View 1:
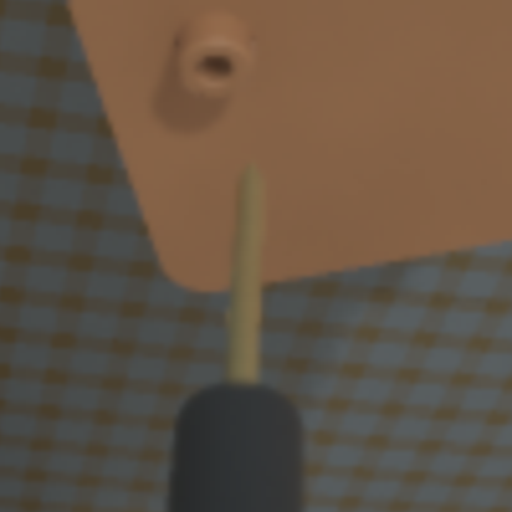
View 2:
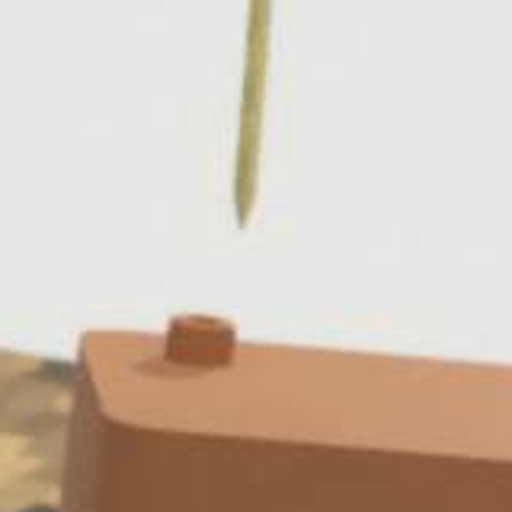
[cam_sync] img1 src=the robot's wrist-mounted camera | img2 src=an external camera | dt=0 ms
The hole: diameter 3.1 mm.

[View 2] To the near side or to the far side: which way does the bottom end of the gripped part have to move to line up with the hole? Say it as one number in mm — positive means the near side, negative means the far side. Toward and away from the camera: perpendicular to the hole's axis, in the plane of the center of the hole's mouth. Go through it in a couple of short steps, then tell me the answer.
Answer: View 2: tip at x=241, y=231, hole at x=203, y=320
View 1: tip at x=251, y=163, hole at x=215, y=71
Let g be the gap along the axis, d the offset away from view 2's camera, and s the offset to the right in view 2
s ≈ 2.7 mm
In view 2 it looks 9.1 mm out along the axis: 0.98 g + 0.19 d = 9.1
In view 1 it looks 8.2 mm out along the axis: 0.66 g - 0.75 d - 0.04 s = 8.2
Solving: g = 9.8 mm, d = -2.5 mm
=> -2.5
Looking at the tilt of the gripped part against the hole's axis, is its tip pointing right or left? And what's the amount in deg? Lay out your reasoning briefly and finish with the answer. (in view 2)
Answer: Tip at x=241, y=231
20 mm back along its center line: x=258, y=30
If it were straight, that would be at x=268, y=30
The difference has a component of 9.2 px left
At about 10.06 px/mm, that's 9.2 / 10.06 = 0.9 mm
Its tail end leans asin(0.9 / 20) = 3° that way, so its tip points right
=> right, 3°
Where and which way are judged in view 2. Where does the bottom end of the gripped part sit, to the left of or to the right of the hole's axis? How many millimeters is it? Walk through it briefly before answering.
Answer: Tip at x=241, y=231, hole at x=203, y=320
Gap along the axis ≈ 9.8 mm
Pushed straight in, it lands at x=228, y=327
Its miss has a component of 26.2 px right
Scale that way ≈ 9.82 px/mm
Offset = 26.2 / 9.82 = 2.7 mm
=> right, 2.7 mm
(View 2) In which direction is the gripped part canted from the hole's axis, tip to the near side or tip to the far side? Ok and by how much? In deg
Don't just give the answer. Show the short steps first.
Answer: If it were straight, the gripped part would be seen about 80° from end-on
It's seen about 97° from end-on
Its tail end leans 97 - 80 = 17° to the far side, so its tip points to the near side
=> near side, 17°
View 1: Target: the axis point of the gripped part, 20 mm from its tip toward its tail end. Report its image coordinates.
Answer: x=245, y=287
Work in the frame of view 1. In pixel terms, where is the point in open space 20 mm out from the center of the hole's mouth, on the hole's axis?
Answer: x=222, y=232
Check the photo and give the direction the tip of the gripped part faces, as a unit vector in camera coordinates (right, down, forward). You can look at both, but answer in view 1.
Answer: [0.00, -0.42, 0.91]
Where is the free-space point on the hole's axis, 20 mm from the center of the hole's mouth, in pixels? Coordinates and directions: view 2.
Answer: x=229, y=122
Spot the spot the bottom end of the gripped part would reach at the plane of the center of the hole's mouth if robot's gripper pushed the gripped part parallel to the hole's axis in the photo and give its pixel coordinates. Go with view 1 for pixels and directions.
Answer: x=246, y=88
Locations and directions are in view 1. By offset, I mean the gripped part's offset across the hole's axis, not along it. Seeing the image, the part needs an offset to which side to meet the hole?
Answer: The left
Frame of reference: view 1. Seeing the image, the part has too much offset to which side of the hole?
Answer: The right
